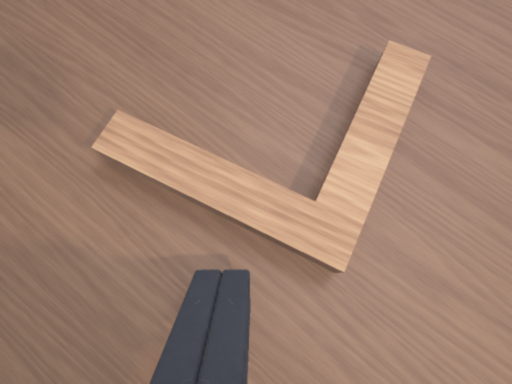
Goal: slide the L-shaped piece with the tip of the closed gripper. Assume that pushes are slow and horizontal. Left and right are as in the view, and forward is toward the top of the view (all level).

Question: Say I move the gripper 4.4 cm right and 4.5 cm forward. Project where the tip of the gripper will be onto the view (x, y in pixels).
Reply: (306, 201)

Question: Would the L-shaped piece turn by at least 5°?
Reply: Yes.

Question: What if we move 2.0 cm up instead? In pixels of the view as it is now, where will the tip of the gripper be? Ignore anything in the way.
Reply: (217, 291)
